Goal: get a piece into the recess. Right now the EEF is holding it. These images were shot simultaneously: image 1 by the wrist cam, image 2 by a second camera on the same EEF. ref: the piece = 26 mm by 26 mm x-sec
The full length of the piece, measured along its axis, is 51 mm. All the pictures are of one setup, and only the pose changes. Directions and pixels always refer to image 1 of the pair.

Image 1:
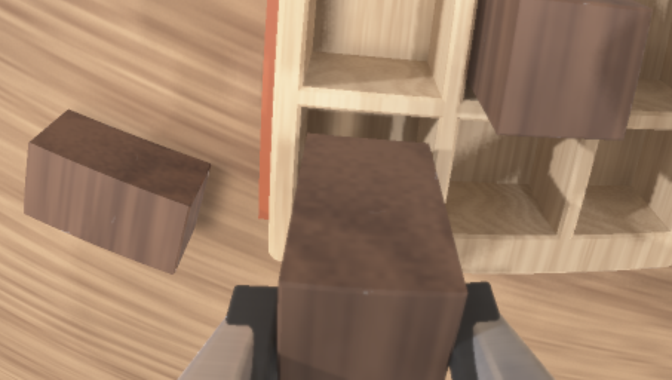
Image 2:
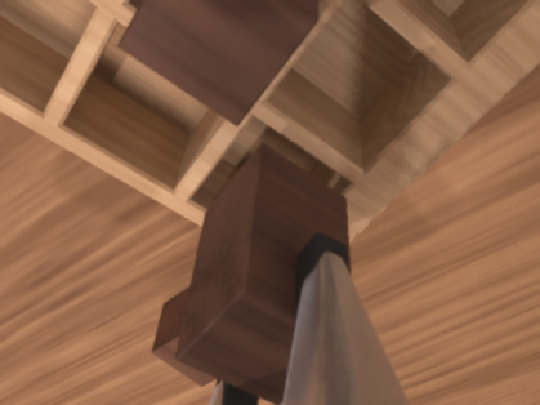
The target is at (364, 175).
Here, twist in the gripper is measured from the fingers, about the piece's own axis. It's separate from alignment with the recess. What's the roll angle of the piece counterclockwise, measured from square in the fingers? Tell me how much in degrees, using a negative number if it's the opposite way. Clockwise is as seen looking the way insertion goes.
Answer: -6.0

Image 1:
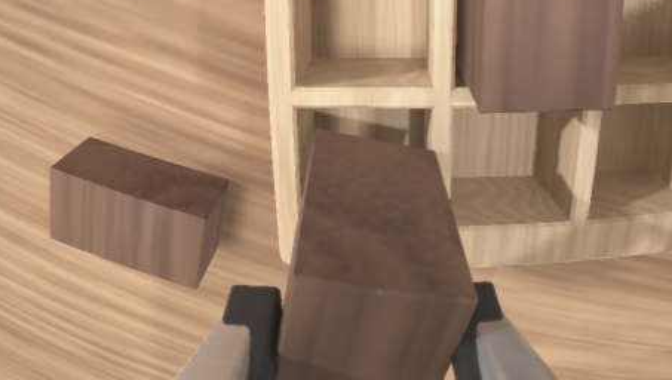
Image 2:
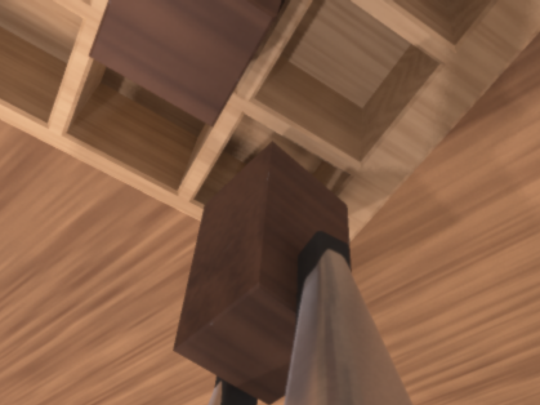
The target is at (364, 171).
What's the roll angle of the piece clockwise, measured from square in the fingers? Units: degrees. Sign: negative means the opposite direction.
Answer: +12.8

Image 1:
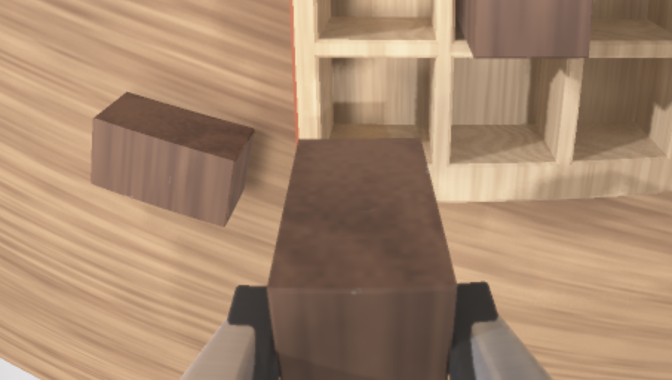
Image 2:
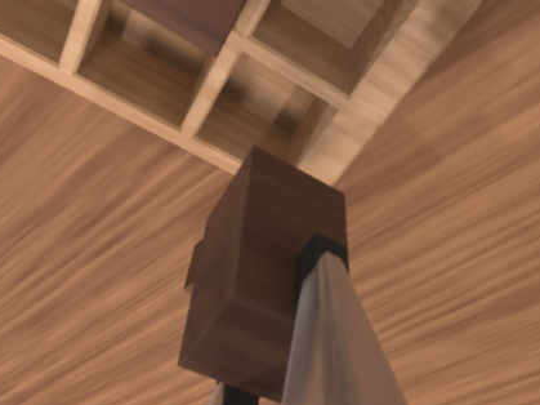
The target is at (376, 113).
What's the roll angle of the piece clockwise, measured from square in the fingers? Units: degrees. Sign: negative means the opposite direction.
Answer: 0.0

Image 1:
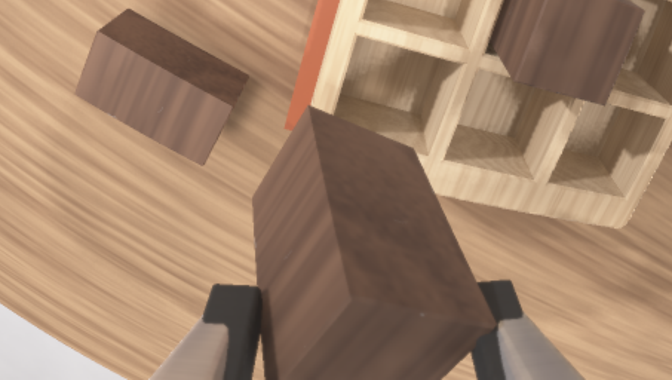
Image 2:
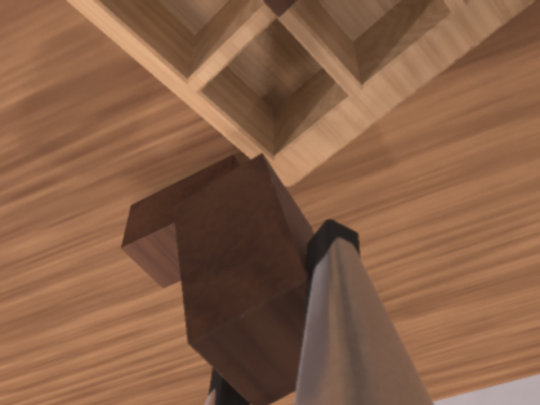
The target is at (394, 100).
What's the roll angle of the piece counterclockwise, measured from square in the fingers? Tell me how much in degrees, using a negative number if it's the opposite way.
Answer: -31.5
